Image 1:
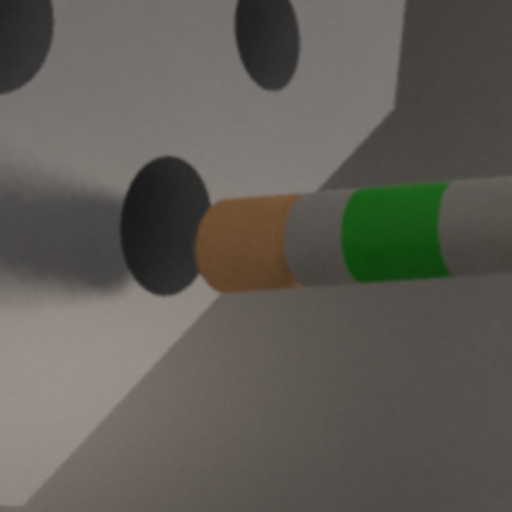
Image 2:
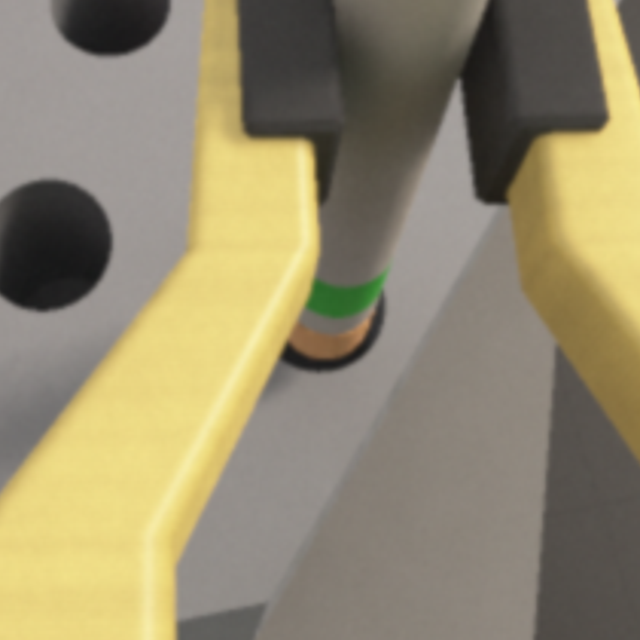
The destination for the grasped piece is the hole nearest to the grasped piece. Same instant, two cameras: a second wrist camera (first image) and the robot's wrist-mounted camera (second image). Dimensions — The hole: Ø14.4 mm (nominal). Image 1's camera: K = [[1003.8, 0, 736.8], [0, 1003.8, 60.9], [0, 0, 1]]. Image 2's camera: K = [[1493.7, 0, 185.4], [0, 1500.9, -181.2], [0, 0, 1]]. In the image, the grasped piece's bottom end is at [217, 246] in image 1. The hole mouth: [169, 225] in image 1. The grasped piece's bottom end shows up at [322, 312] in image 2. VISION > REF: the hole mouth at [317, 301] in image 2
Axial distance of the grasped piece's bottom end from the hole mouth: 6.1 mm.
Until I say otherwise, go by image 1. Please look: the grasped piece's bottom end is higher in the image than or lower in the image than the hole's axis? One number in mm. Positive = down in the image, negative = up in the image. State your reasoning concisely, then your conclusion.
Leading end at [217, 246], hole at [169, 225]
Gap along the axis ≈ 6.1 mm
Pushed straight in, it lands at [160, 250]
Its miss has a component of 24.5 px down in the image
Scale that way ≈ 9.85 px/mm
Offset = 24.5 / 9.85 = 2.5 mm
So: 2.5
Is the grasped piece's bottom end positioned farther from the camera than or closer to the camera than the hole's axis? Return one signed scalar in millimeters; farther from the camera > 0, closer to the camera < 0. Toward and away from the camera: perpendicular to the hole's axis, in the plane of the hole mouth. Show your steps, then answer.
Image 1: leading end at [217, 246], hole at [169, 225]
Image 2: leading end at [322, 312], hole at [317, 301]
Let g be the gap along the axis, d the offset away from image 1's camera, and s the offset downward in image 1
s ≈ 2.5 mm
In image 1 it looks 4.2 mm out along the axis: 0.82 g + 0.58 d - 0.01 s = 4.2
In image 2 it looks 0.8 mm across the axis (right is positive): 0.72 d + 0.69 s = 0.8
Solving: g = 6.1 mm, d = -1.3 mm
So: -1.3
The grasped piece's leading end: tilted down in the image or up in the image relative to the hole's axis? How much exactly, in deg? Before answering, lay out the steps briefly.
Leading end at [217, 246]
20 mm back along its center line: [406, 232]
If it were straight, that would be at [406, 232]
The difference has a component of 0.0 px up in the image
At about 10.17 px/mm, that's 0.0 / 10.17 = 0.0 mm
Its rear end leans asin(0.0 / 20) = 0° that way
So: 0°
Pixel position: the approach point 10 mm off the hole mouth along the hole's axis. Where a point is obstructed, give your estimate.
[260, 218]
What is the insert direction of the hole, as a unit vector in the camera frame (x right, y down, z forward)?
[-0.99, 0.09, 0.10]
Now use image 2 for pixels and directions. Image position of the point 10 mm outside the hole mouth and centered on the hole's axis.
[324, 273]
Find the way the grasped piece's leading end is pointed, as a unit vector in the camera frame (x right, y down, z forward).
[0.00, 0.55, 0.83]
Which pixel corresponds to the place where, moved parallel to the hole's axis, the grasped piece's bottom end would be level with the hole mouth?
[318, 329]
